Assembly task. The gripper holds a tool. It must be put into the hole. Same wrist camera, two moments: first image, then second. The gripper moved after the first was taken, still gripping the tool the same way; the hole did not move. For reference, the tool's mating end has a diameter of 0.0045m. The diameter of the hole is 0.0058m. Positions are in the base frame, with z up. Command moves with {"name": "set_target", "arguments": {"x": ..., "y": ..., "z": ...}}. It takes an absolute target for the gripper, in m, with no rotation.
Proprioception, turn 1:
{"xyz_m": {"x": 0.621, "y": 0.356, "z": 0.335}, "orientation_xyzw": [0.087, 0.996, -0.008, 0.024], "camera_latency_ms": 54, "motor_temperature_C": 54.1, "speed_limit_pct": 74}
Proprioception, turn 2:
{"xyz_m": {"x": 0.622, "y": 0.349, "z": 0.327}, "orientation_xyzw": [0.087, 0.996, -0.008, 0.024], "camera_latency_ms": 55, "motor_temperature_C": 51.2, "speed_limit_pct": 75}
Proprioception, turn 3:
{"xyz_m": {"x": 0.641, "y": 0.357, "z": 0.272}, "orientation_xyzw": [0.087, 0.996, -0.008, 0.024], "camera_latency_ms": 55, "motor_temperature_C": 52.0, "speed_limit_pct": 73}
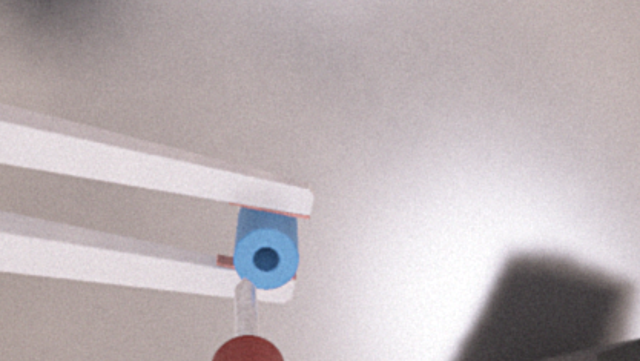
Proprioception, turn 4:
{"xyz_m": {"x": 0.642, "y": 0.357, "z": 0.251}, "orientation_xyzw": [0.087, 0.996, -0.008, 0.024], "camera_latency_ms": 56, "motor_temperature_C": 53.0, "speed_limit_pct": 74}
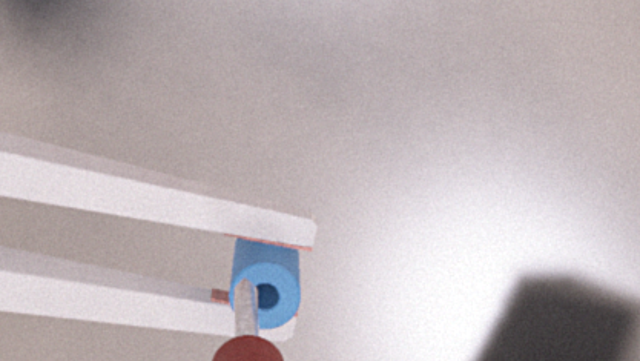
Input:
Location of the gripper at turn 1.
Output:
{"x": 0.621, "y": 0.356, "z": 0.335}
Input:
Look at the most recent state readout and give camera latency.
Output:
56 ms
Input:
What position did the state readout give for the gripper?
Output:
{"x": 0.642, "y": 0.357, "z": 0.251}
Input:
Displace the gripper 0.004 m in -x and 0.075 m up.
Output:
{"name": "set_target", "arguments": {"x": 0.638, "y": 0.357, "z": 0.326}}
